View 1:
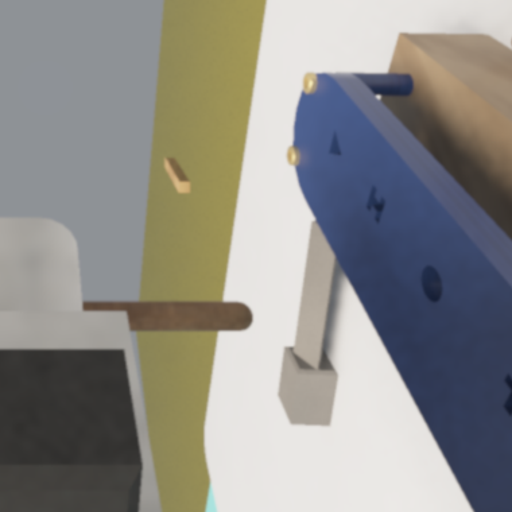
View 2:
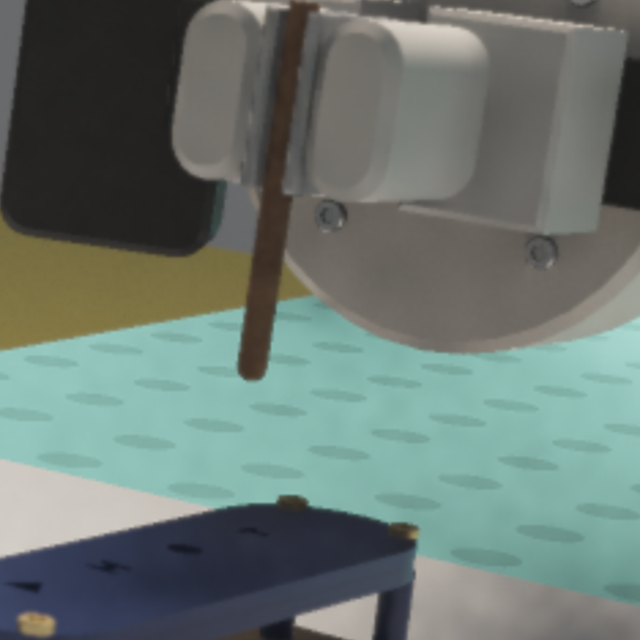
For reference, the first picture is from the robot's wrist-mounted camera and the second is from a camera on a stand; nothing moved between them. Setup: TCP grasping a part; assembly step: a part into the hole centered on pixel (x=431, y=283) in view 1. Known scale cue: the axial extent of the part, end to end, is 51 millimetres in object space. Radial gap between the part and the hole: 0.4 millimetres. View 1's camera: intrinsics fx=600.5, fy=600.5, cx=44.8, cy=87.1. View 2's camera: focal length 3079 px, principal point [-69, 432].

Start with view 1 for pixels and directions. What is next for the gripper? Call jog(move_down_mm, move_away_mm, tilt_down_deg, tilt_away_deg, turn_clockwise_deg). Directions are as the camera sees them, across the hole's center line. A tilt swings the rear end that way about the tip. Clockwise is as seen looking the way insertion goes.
jog(-5.4, -3.7, -2, 2, 0)
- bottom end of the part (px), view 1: [252, 316]
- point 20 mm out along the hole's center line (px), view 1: [289, 278]
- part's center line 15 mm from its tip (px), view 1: [151, 316]
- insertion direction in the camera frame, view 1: [1.00, 0.02, -0.04]
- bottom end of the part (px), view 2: [249, 381]
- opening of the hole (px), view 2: [184, 549]
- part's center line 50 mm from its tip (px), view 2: [304, 9]
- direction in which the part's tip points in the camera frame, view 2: [-0.13, 0.98, 0.17]
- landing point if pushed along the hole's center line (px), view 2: [228, 558]
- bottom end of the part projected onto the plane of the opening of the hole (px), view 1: [423, 322]
